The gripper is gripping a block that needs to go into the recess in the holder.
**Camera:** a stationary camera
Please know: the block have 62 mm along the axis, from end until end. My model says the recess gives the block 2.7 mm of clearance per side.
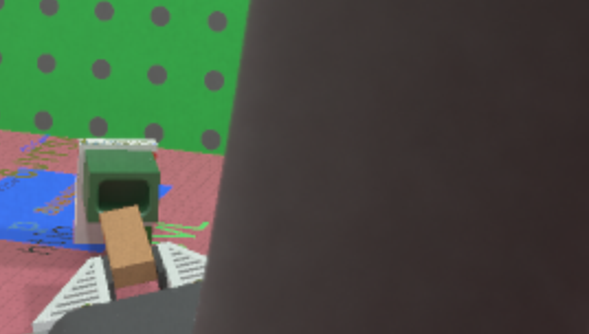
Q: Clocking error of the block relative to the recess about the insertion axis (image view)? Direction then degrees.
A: CCW 13 deg
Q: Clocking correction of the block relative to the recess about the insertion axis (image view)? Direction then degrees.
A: CW 13 deg
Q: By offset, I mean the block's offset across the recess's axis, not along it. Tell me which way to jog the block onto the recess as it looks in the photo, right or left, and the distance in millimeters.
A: Right, 3.6 millimeters
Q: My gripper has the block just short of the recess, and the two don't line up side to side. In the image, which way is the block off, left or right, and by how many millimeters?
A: Left, 3.6 mm
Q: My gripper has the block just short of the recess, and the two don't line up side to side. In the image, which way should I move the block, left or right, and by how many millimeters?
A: Right, 3.6 mm
